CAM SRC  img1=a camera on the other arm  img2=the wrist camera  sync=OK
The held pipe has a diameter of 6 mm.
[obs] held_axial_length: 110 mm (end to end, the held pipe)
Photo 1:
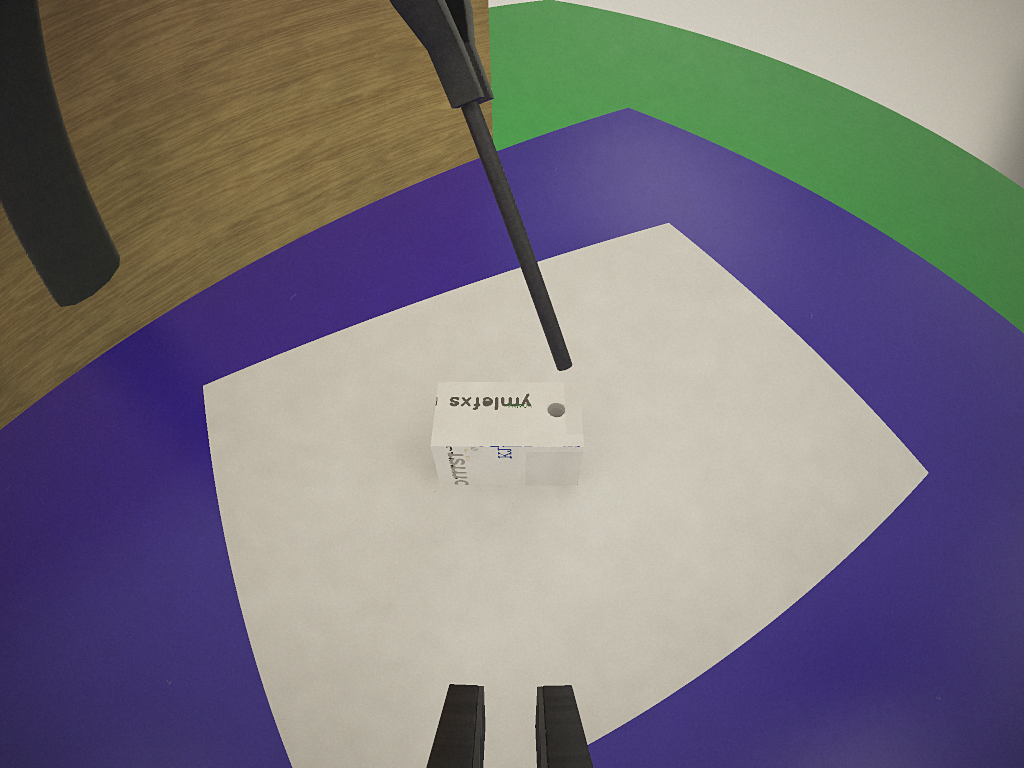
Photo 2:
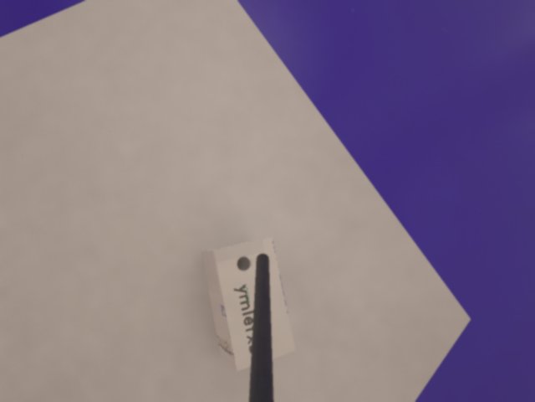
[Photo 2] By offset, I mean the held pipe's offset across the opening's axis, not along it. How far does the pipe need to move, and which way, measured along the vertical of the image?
1.8 mm toward the bottom
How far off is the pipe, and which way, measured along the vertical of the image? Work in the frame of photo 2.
1.8 mm toward the top
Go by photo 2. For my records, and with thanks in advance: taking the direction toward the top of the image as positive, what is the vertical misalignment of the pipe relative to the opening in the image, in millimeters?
+1.8 mm
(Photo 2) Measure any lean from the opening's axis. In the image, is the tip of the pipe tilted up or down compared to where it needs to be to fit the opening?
up
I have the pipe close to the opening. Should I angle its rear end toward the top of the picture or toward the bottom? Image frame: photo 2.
Top
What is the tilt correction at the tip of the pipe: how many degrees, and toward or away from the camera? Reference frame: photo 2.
22° toward the camera
